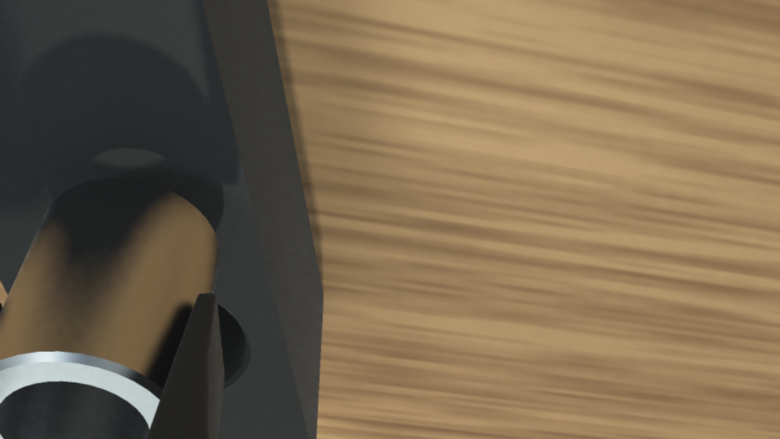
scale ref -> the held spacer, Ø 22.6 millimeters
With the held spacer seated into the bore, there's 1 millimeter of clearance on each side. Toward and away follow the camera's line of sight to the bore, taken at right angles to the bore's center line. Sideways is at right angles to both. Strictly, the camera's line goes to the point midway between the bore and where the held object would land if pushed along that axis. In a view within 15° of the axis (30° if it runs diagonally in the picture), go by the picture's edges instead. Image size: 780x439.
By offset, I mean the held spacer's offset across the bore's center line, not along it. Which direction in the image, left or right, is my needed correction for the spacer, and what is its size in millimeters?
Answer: Right, 8.1 mm
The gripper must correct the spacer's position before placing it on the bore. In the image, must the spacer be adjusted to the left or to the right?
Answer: To the right
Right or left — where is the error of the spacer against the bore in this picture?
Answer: Left
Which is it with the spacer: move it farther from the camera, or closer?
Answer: Move it farther from the camera, 25.1 mm.
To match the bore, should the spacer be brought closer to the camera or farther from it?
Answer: Farther
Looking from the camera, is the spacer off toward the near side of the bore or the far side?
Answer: Near side
